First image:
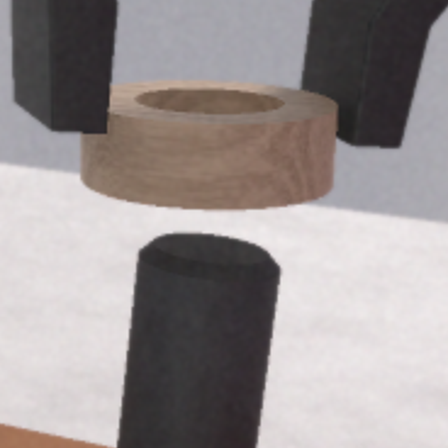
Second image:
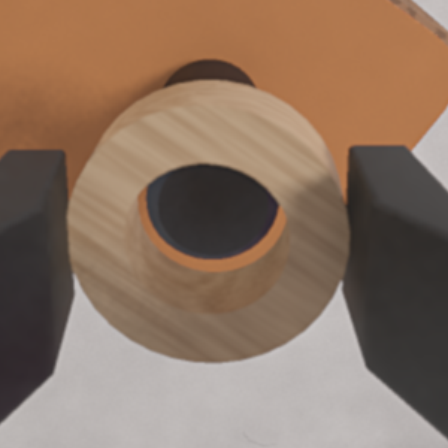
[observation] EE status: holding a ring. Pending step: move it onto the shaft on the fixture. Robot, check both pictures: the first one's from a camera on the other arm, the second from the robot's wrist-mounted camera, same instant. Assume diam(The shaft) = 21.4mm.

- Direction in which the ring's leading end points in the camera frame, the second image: [0.05, -0.29, 0.96]
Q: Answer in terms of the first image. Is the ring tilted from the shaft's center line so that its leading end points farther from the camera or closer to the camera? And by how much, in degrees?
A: 0 deg
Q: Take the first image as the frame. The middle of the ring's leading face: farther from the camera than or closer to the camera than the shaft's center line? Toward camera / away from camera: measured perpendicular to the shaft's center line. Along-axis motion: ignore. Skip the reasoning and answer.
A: Farther
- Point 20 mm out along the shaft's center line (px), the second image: [215, 271]
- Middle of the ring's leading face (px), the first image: [206, 182]
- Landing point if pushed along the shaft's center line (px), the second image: [211, 179]
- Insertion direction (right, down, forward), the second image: [-0.03, -0.32, 0.95]
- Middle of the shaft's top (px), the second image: [213, 206]
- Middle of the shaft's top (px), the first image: [211, 248]
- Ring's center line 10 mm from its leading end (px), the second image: [207, 234]
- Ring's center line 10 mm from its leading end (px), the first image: [208, 114]
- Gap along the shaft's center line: 8.7 mm
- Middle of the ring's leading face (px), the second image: [212, 203]
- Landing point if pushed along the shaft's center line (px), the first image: [199, 239]
